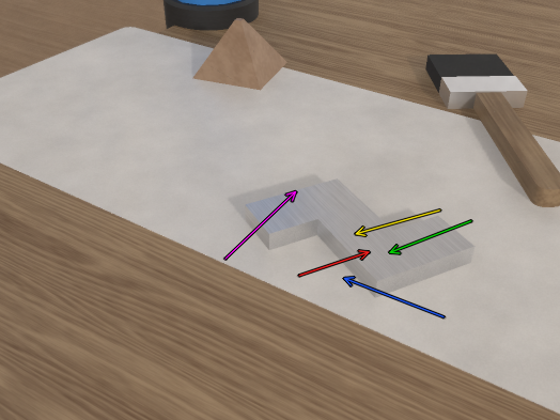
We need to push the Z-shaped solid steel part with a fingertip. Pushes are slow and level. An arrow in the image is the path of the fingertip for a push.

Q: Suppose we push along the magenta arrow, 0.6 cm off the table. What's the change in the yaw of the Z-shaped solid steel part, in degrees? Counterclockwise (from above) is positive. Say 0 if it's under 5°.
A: -37
